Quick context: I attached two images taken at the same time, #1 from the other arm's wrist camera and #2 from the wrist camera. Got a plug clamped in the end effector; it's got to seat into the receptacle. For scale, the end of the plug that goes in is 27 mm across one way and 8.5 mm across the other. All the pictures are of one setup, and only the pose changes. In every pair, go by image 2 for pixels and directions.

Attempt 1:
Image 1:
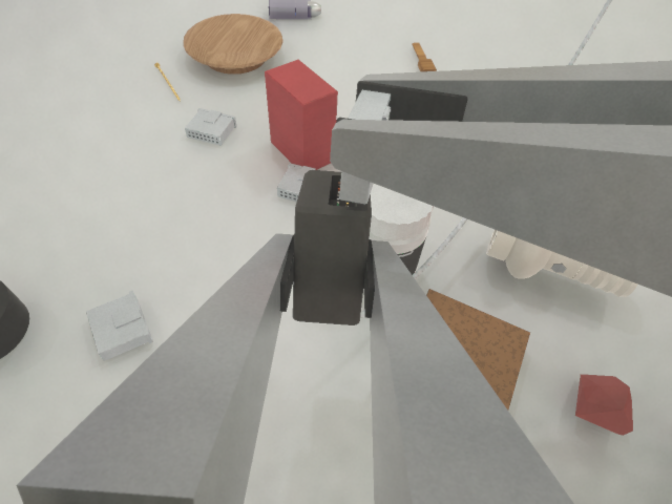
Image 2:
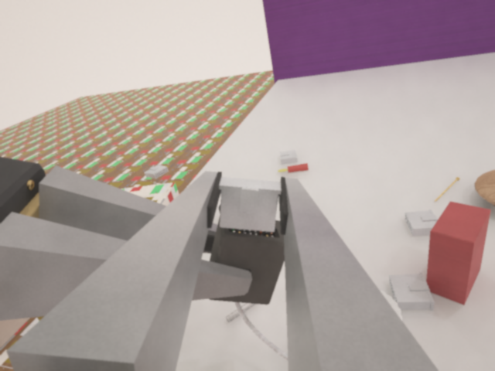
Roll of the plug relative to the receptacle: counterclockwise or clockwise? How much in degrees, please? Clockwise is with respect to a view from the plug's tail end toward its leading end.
clockwise, 9.7°

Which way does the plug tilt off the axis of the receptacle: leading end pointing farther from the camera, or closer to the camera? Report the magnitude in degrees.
farther, 3.3°

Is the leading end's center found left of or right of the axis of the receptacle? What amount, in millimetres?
left, 4 mm

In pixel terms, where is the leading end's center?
(247, 225)

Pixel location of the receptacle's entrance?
(253, 229)

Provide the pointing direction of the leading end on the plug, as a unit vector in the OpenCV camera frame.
[-0.07, 0.89, 0.46]

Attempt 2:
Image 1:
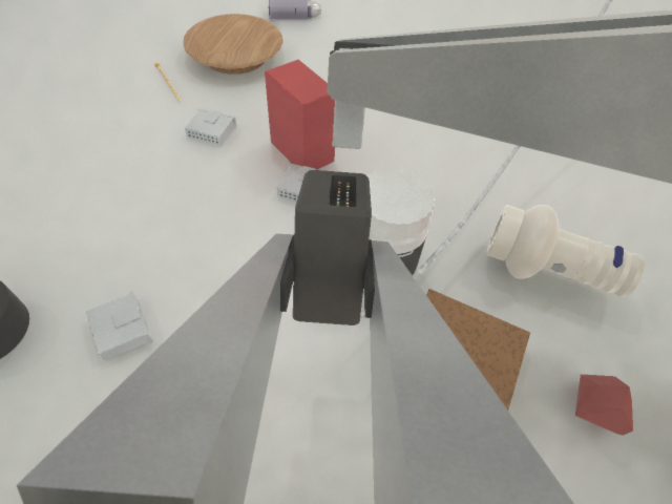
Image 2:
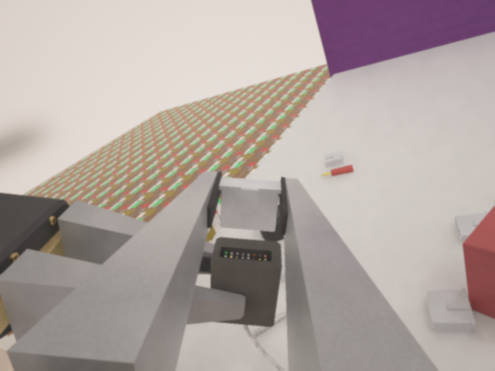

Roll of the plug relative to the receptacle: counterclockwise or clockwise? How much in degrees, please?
0.0°

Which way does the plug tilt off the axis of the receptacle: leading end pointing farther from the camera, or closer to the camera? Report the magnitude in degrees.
0.0°

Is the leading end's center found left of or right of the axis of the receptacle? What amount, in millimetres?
0 mm

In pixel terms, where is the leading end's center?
(247, 225)

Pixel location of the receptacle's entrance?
(245, 253)

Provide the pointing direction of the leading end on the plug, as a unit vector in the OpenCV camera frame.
[-0.05, 0.89, 0.46]

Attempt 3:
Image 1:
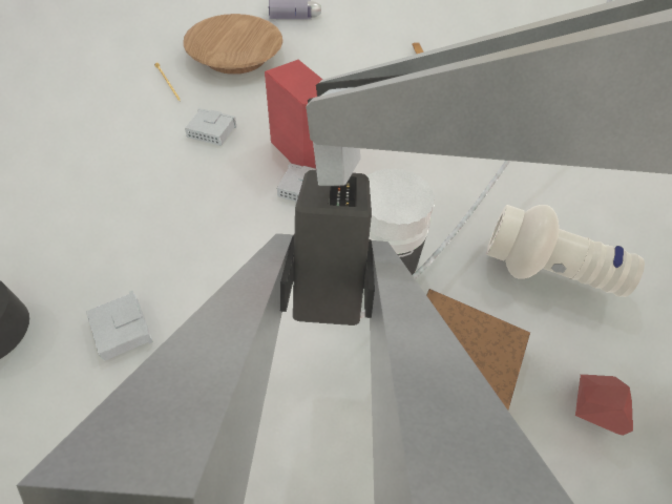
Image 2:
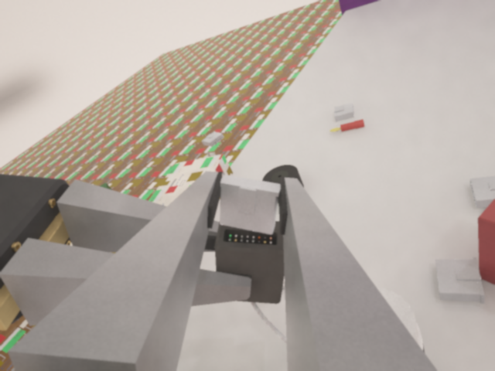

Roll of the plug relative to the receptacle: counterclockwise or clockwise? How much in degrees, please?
clockwise, 10.7°

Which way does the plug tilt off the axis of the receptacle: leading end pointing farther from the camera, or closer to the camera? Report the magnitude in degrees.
closer, 9.5°

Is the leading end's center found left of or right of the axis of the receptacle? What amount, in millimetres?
left, 2 mm

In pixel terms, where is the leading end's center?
(247, 225)

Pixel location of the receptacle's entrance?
(250, 236)

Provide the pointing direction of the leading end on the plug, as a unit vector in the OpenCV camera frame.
[-0.07, 0.89, 0.46]

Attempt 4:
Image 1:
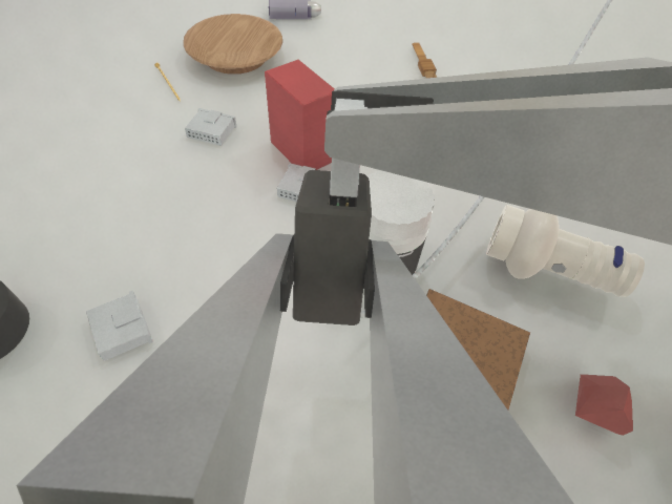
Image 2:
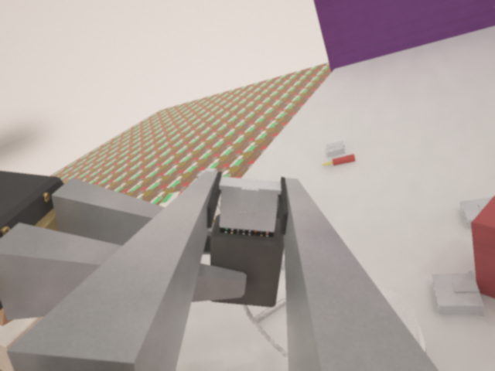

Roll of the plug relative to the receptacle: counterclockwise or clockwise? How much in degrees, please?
0.0°

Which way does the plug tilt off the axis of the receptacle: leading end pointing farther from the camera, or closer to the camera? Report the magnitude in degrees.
0.0°

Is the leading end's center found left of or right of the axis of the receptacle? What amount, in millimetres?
0 mm

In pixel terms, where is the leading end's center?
(247, 225)

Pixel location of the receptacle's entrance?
(246, 230)

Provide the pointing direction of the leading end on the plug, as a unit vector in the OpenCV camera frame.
[-0.07, 0.89, 0.46]

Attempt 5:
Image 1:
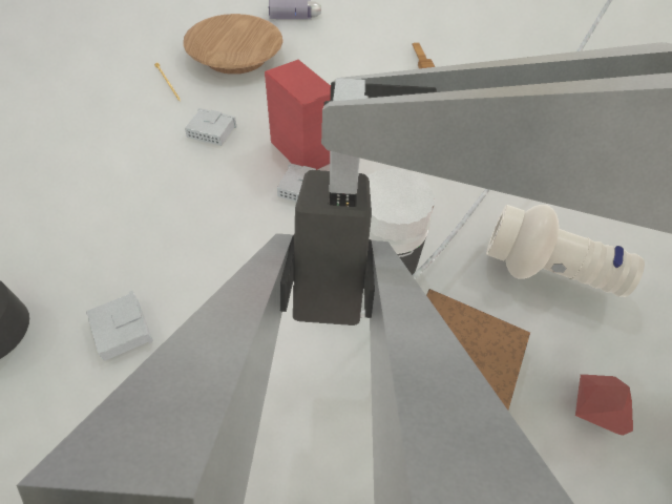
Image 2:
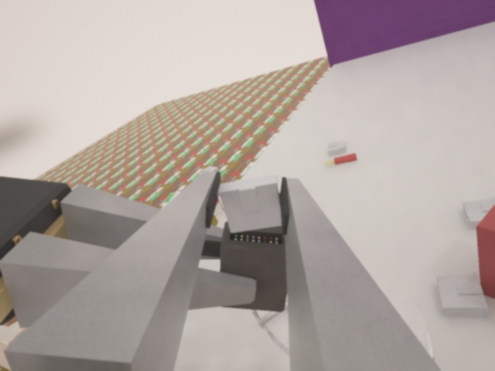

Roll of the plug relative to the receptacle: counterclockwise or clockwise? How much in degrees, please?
clockwise, 0.6°

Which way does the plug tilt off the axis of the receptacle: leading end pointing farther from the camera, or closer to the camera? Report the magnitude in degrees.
closer, 0.5°

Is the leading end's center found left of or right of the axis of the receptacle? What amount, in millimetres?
0 mm

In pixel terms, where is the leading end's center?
(257, 224)

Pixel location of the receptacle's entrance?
(256, 236)

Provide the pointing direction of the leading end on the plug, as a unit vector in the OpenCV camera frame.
[0.22, 0.87, 0.44]

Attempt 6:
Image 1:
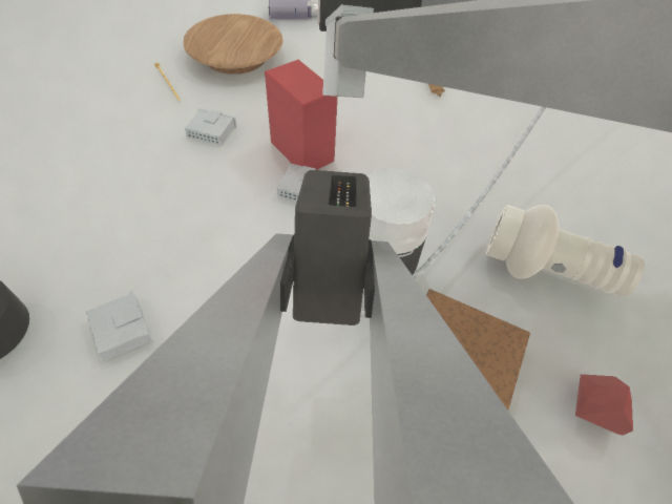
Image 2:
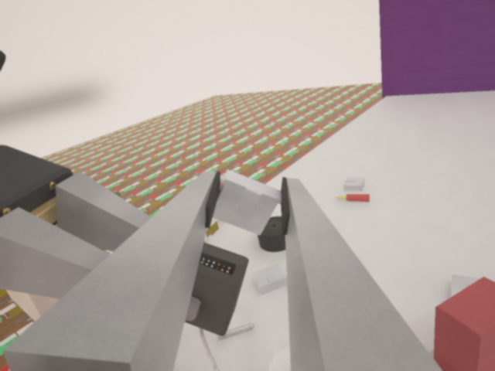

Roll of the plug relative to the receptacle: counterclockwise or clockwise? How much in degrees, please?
counterclockwise, 11.4°

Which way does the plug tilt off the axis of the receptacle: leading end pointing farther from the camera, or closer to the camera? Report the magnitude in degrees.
farther, 1.9°

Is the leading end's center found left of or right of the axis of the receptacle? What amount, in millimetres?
right, 8 mm

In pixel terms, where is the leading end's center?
(236, 221)

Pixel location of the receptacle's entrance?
(210, 261)

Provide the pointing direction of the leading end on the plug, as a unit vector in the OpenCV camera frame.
[-0.38, 0.78, 0.50]
